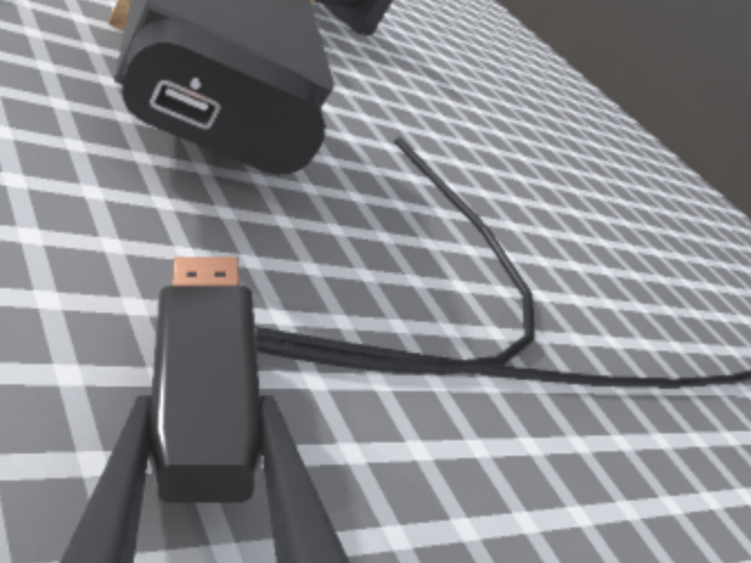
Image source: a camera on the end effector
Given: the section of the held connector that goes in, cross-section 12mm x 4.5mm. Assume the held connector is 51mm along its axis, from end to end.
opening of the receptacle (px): x=185, y=104
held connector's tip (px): x=205, y=265
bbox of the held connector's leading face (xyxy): [174, 255, 237, 274]
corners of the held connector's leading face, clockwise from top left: x=174, y=255, x=237, y=255, x=237, y=274, x=174, y=274
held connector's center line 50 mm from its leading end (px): x=205, y=478
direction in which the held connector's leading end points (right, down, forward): [-0.01, -0.61, 0.79]
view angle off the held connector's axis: 37.3°
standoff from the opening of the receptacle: 38.8 mm
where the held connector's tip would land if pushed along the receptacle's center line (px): x=206, y=162

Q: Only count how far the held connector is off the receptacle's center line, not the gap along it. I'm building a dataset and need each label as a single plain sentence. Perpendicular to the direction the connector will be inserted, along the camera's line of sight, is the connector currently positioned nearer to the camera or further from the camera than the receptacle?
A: It is positioned further from the camera.

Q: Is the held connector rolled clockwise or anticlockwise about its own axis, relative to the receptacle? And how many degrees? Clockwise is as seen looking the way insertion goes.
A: anticlockwise, 24.5°

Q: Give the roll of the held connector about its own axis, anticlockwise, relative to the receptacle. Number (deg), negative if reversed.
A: 24.5

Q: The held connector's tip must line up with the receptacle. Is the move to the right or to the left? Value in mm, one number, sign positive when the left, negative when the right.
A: 5.0

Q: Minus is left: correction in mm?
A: -5.0 mm

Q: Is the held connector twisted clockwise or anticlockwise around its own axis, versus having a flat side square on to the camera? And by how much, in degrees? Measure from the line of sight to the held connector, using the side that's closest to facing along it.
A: 0.0°
